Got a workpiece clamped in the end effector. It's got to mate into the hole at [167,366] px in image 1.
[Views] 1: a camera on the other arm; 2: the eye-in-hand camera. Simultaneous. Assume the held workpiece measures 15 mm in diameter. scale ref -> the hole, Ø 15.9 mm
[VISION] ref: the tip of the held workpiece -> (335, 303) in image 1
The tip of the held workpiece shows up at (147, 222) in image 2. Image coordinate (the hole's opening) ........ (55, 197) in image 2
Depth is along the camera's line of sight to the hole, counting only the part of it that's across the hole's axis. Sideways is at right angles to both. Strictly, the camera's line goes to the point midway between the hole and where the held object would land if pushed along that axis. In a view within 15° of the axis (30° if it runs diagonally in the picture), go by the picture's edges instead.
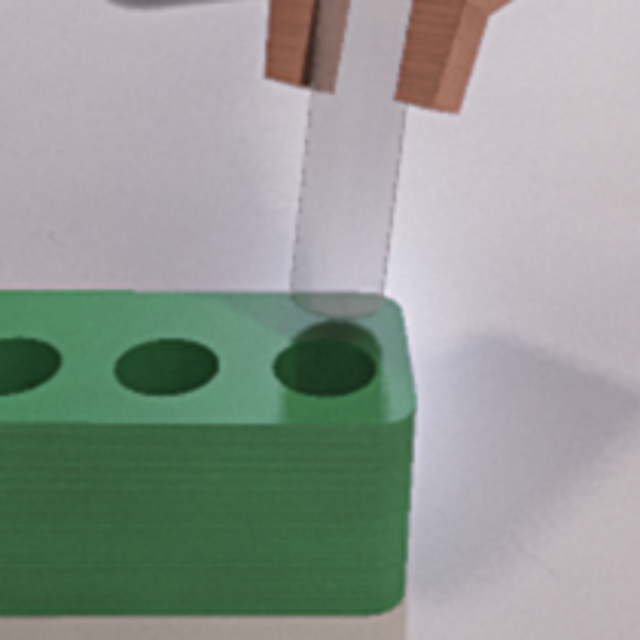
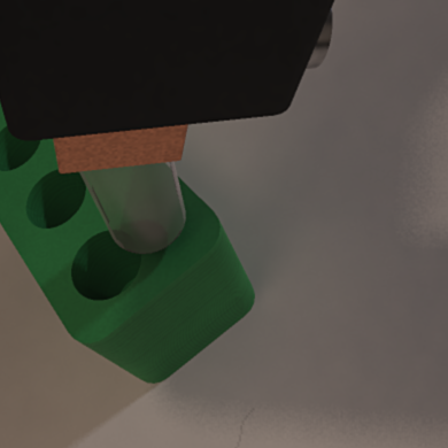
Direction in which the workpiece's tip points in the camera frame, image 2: [0.24, 0.39, 0.89]
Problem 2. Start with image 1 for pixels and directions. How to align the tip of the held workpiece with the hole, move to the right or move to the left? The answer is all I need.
Left
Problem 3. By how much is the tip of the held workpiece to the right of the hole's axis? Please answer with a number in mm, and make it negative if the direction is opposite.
+26.1
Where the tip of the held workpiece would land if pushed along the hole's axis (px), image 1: (334, 325)
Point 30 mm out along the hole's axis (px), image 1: (160, 184)
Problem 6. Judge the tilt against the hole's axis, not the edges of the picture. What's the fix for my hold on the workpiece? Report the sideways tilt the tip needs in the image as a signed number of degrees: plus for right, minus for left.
5°
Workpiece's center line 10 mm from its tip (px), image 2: (137, 192)
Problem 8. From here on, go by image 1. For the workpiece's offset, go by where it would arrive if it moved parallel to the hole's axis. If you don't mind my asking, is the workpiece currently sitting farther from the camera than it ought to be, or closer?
farther
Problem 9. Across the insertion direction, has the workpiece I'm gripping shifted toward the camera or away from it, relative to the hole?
It has shifted away from the camera.
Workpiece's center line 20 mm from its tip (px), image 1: (349, 183)
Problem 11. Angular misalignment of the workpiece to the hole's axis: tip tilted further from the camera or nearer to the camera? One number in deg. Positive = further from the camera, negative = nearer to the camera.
-9
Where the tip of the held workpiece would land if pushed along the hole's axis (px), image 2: (155, 231)
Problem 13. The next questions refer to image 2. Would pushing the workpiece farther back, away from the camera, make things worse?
No
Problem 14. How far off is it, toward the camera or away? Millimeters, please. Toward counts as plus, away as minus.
+25.9 mm
